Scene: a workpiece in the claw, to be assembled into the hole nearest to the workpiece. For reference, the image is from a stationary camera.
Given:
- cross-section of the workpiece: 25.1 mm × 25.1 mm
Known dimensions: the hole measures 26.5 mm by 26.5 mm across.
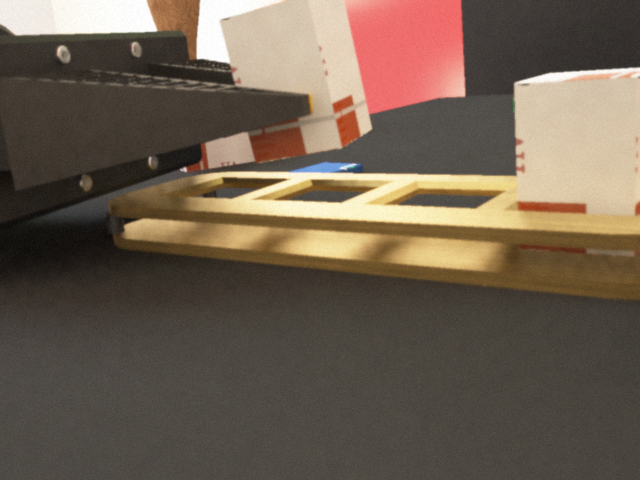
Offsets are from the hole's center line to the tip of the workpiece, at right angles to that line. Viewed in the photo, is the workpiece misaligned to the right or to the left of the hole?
Left

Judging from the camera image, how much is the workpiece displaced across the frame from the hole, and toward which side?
1.2 mm toward the left

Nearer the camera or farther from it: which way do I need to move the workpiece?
Farther from it.

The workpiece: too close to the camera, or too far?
Too close

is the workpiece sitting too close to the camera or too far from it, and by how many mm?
too close to the camera, 6.9 mm

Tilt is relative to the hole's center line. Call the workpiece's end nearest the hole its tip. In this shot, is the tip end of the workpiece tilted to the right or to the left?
It's tilted to the right.

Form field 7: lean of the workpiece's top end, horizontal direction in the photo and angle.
Left, 8°
